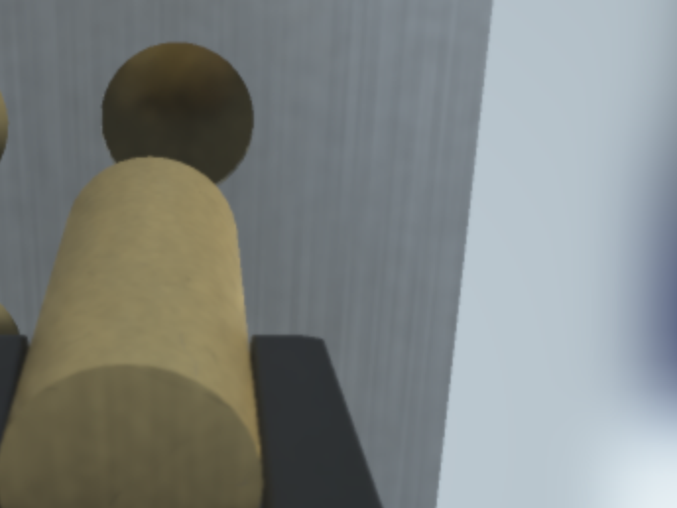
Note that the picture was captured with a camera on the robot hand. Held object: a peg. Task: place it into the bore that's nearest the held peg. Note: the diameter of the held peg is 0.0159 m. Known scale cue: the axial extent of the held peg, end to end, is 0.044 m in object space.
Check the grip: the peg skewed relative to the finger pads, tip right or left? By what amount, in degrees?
0 deg
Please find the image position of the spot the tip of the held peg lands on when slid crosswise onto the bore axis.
(174, 226)
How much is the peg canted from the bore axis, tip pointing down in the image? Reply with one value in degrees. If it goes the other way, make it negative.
-1
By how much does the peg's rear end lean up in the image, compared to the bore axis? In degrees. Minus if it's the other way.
-1
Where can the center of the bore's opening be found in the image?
(177, 122)
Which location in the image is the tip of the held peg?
(151, 242)
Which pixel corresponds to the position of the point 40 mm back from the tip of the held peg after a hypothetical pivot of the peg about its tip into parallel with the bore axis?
(135, 440)
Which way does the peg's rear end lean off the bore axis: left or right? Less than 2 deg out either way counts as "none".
none
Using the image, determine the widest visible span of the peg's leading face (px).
172 px
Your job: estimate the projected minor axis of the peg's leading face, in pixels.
164 px
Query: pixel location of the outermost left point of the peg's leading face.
(65, 242)
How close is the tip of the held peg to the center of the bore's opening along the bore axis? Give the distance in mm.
Unclear when looking along the axis: about 40 to 56 mm. A look from the side would help.
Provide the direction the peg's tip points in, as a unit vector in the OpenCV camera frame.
[0.00, -0.47, 0.88]
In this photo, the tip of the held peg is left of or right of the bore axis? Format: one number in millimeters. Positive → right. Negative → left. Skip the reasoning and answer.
-2
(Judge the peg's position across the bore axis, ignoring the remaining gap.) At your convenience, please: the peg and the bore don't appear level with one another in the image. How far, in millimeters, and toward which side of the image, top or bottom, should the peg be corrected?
Toward the top, 2 mm
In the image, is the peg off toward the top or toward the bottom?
Bottom
